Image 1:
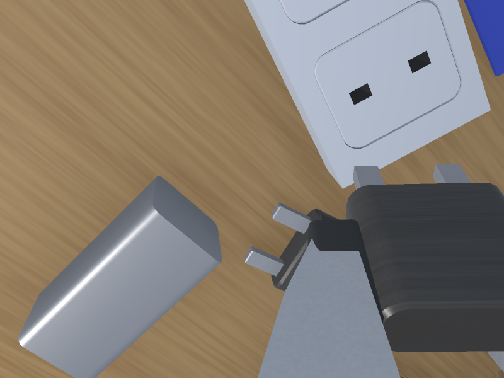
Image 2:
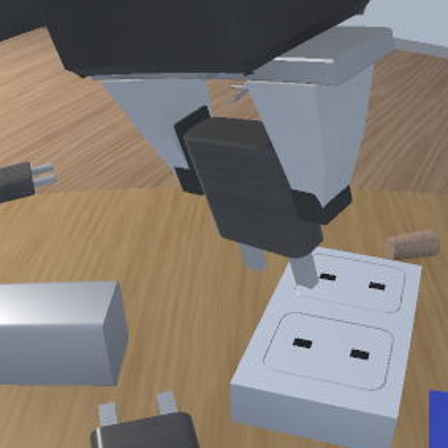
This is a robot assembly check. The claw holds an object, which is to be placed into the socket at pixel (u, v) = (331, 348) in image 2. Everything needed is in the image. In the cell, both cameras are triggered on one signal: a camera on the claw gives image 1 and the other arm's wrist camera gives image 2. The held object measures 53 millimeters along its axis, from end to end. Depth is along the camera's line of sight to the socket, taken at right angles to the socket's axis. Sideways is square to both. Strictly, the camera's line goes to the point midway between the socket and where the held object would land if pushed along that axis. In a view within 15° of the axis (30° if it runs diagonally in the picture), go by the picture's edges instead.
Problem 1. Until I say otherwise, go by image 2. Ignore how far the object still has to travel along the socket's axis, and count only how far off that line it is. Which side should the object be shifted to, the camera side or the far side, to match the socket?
The far side, 9 mm.
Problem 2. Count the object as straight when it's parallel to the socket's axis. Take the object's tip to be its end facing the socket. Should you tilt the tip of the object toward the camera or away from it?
toward
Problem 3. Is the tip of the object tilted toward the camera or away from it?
away
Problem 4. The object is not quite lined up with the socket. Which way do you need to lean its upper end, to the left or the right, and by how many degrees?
To the right, 15°
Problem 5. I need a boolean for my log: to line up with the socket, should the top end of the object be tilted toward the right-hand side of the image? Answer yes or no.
yes
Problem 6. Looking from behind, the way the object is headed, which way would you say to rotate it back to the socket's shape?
Counterclockwise.
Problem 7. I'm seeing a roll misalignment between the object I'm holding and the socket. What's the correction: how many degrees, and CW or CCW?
25° CCW
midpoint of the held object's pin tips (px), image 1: (404, 170)
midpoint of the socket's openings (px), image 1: (390, 78)
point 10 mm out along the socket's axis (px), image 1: (402, 83)
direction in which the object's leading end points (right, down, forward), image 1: [0.01, -0.58, 0.81]
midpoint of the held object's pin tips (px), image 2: (281, 275)
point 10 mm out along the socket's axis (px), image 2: (333, 327)
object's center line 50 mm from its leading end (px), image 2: (239, 139)
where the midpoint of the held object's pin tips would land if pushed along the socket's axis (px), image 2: (278, 360)
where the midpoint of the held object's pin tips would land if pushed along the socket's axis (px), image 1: (358, 133)
